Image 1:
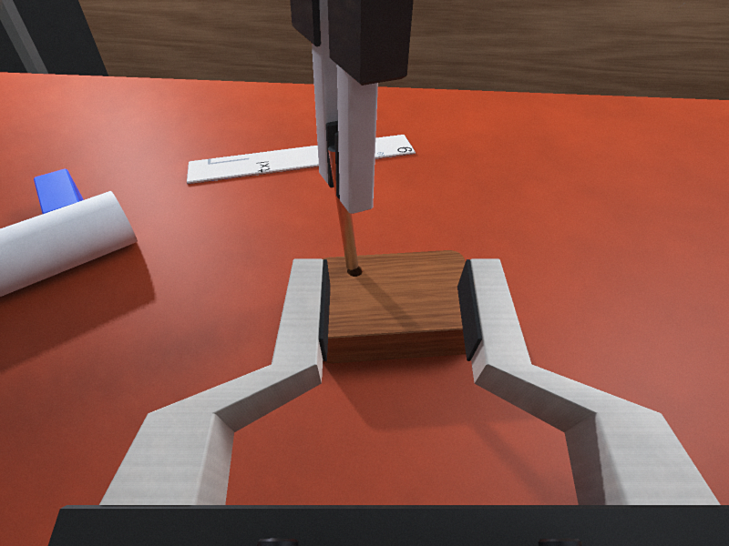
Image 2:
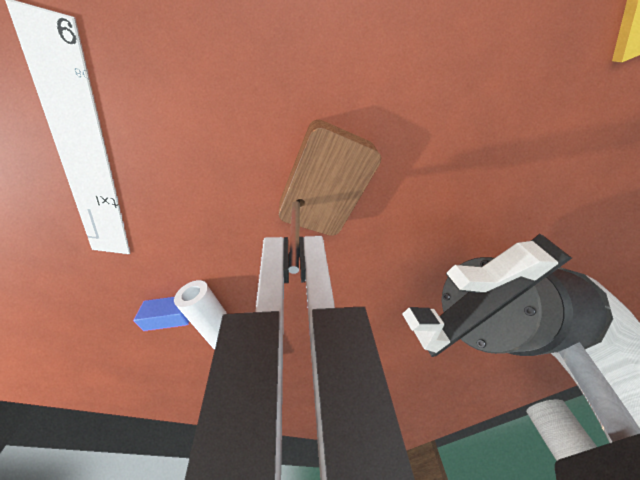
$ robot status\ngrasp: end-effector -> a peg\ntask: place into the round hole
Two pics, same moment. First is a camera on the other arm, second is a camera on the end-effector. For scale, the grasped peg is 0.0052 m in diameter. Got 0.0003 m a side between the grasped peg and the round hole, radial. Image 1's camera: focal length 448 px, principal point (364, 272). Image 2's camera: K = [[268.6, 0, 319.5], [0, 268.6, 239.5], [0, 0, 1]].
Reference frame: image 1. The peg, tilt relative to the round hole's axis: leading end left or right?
right
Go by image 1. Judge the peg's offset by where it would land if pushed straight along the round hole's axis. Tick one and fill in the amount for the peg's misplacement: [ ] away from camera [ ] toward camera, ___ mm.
Away from camera, 2.3 mm
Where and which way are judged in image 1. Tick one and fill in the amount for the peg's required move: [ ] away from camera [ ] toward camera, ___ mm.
Toward camera, 2.3 mm
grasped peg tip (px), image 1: (352, 265)
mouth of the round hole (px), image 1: (355, 271)
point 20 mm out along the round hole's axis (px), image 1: (353, 234)
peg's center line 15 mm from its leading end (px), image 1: (348, 238)
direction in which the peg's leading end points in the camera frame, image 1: [0.08, 0.72, 0.69]
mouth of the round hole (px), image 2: (300, 203)
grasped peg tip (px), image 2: (296, 204)
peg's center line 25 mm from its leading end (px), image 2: (295, 230)
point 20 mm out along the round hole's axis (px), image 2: (300, 221)
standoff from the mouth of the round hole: 1.2 mm
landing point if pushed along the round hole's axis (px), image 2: (296, 203)
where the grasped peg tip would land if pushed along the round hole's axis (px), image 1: (352, 267)
